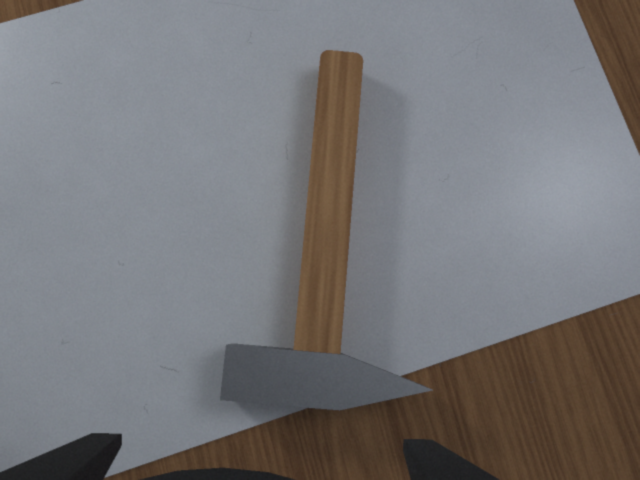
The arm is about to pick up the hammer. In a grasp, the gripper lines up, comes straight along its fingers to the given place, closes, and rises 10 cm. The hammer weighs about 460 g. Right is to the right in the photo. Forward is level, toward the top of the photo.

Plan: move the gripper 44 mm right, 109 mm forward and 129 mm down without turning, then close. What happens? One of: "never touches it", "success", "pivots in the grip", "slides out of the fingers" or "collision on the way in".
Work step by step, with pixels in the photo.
Open fingertips: [293, 178] and [437, 182]
Their height above the table: 11 mm
Way in: clear.
The fingers overlap it by 9 mm from their tips.
Width at the pads: 25 mm
Once gripped, the pads press on it about 15° from head-on.
Weight: about 460 g
Center of mass: [309, 359]
That's more twist than the pads can resist.
Answer: pivots in the grip

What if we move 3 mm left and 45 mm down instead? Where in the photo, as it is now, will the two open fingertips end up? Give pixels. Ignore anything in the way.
[155, 414] and [373, 418]

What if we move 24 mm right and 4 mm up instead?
[206, 441] and [492, 447]

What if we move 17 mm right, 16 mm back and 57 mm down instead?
[215, 455] and [423, 458]
